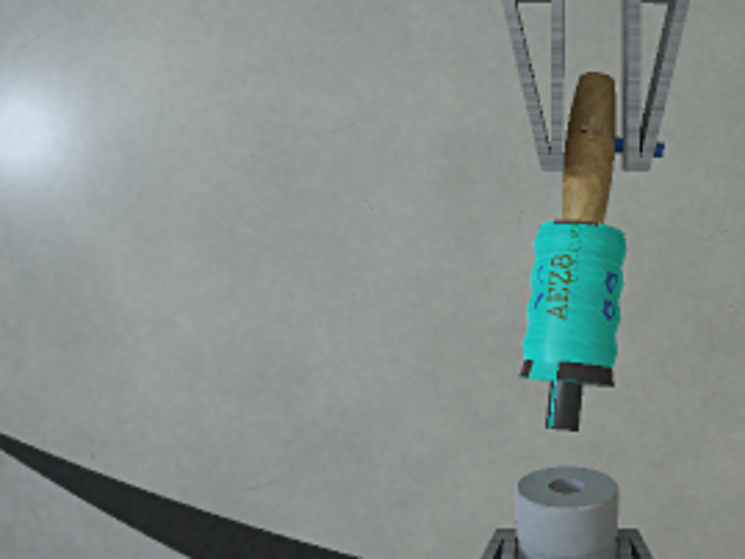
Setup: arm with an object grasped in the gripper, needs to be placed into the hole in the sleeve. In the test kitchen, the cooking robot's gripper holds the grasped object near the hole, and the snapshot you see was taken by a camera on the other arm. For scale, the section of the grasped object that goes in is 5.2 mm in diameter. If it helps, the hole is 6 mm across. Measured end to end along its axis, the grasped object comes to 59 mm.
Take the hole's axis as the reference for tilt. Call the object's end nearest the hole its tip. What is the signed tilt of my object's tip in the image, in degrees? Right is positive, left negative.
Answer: -6°

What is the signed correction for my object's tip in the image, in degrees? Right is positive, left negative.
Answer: 6°

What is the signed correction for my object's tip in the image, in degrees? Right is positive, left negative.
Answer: 6°

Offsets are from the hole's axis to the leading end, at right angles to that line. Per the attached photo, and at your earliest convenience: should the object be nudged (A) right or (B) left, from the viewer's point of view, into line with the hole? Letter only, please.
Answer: A

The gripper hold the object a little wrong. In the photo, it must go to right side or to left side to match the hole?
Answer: Right side

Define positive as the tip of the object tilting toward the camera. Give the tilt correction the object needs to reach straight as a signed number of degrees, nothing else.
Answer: -19

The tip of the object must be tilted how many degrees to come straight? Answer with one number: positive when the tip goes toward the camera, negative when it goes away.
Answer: -19°

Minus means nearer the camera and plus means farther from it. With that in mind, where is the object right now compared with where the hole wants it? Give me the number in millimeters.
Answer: -3.1 mm

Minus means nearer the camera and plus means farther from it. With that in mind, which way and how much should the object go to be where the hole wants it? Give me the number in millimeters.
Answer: +3.1 mm
